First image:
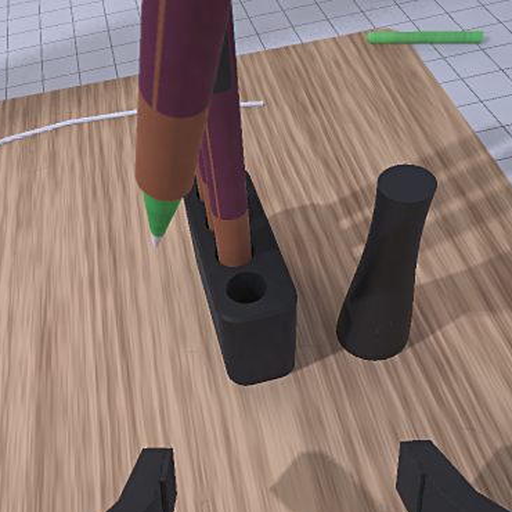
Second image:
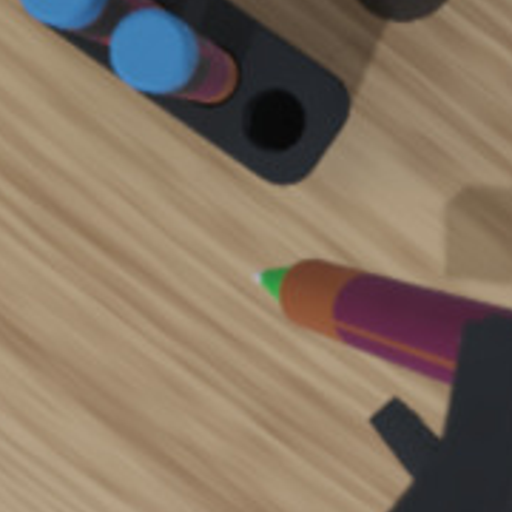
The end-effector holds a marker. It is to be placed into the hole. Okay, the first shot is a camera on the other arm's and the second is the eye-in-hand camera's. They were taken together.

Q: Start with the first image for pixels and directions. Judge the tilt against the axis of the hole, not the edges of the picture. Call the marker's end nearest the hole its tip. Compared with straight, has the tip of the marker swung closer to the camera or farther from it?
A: farther

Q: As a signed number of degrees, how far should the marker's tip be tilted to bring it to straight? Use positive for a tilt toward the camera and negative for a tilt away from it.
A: +18.6°

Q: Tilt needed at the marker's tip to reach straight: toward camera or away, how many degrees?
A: Toward, 18.6°

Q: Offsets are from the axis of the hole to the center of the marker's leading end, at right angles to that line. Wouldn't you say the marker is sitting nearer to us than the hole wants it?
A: Yes

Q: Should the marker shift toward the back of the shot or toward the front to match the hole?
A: Toward the back

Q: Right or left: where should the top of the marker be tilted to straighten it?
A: left

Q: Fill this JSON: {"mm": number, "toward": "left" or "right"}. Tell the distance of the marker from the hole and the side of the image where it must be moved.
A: {"mm": 25, "toward": "right"}

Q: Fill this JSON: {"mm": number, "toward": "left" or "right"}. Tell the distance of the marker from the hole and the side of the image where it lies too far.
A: {"mm": 25, "toward": "left"}
